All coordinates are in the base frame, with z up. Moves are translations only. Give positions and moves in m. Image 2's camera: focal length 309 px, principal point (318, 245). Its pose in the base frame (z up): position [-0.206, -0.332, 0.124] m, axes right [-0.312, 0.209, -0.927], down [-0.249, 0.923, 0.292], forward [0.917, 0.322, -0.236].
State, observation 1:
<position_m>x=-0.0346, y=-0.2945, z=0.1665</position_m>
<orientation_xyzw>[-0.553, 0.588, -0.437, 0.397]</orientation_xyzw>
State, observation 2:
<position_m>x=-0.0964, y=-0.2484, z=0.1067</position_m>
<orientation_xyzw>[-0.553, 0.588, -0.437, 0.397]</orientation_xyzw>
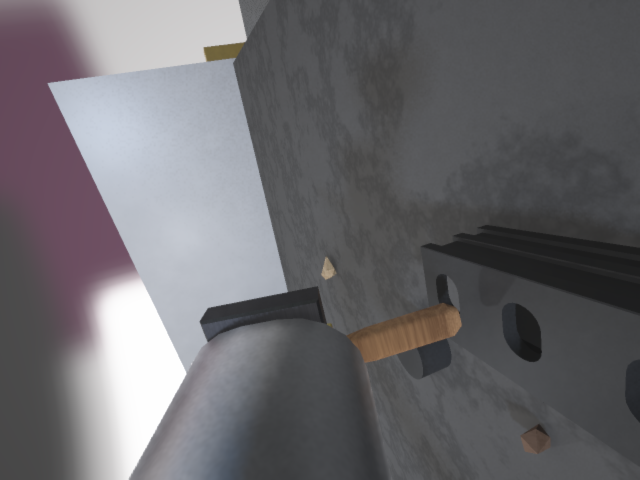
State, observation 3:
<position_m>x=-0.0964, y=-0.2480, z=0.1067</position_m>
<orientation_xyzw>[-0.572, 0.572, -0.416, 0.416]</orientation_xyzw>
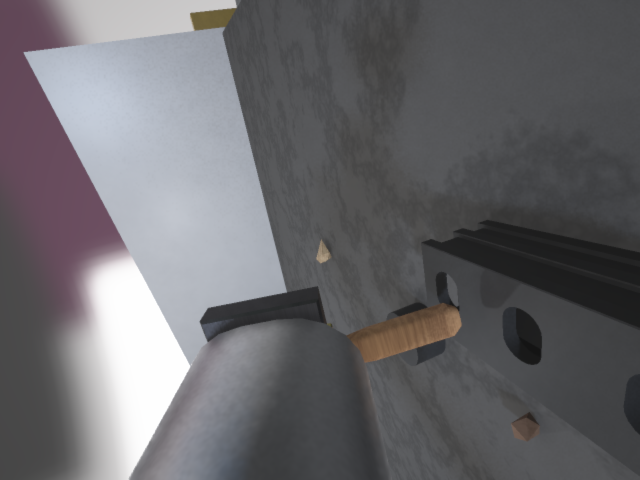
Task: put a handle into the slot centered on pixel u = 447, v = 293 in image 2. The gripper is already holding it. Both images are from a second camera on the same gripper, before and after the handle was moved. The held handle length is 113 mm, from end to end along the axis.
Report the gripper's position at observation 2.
x=-0.0964, y=-0.2484, z=0.1067
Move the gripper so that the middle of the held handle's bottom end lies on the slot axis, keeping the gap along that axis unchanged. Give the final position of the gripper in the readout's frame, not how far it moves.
x=-0.0807, y=-0.2486, z=0.1067
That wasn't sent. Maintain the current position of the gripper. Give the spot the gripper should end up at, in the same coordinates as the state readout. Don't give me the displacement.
x=-0.0964, y=-0.2480, z=0.1067
